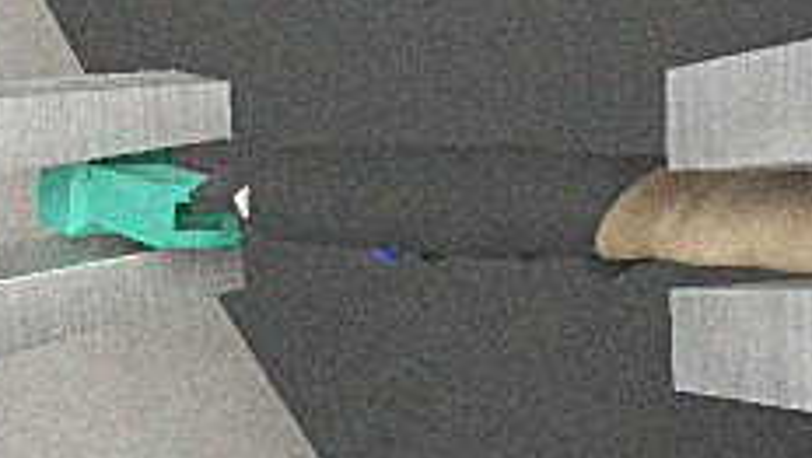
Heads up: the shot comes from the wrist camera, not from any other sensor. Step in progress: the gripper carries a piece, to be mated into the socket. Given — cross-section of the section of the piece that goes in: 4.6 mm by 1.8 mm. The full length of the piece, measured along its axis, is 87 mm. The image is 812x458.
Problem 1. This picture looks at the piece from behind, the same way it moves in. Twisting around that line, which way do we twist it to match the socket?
Clockwise.
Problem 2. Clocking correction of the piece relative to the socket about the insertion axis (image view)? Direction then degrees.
CW 30 deg
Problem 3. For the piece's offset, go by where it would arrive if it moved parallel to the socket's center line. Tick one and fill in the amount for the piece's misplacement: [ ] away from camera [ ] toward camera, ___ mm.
Toward camera, 2 mm
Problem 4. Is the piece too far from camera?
No
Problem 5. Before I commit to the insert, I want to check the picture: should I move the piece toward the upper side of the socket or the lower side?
Move it toward the lower side in the picture.
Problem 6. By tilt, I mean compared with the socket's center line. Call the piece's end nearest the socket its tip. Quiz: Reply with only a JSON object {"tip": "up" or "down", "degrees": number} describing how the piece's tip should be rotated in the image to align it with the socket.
{"tip": "up", "degrees": 6}
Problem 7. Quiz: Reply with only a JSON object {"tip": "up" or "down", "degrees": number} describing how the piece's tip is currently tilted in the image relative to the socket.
{"tip": "down", "degrees": 6}
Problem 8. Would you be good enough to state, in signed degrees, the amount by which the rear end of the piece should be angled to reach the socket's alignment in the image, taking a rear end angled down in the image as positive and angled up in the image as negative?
+6°
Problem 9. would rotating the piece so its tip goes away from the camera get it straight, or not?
no
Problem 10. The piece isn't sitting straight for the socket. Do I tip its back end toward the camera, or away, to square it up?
Away
